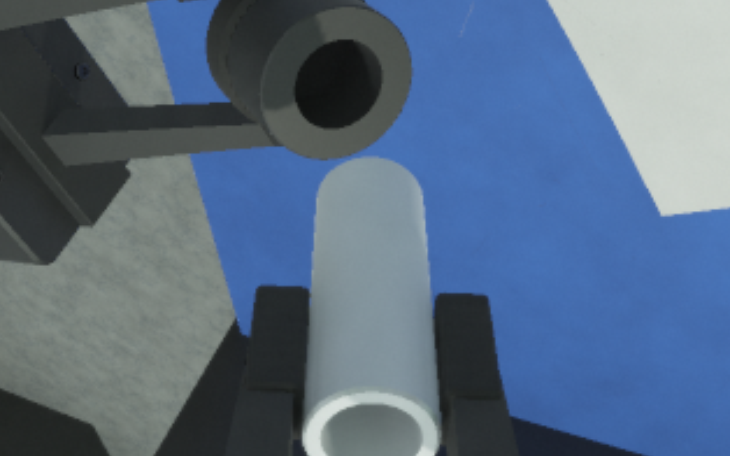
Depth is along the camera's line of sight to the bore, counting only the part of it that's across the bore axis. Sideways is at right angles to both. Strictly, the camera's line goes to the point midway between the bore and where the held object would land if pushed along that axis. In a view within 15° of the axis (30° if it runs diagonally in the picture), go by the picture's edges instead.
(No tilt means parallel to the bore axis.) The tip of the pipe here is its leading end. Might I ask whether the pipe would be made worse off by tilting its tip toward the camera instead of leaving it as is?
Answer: No

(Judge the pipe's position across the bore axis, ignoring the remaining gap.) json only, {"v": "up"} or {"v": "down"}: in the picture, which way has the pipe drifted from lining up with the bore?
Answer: {"v": "down"}

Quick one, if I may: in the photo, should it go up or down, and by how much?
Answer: Up, 11 mm

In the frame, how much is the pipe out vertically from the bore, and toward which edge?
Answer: 11 mm, toward the bottom edge

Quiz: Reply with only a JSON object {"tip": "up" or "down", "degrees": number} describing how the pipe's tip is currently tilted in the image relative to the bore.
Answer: {"tip": "up", "degrees": 22}

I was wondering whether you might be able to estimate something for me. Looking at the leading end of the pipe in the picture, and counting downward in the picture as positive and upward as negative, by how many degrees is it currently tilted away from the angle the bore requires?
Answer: -22°

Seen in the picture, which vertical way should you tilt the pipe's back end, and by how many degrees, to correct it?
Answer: Up, 22°
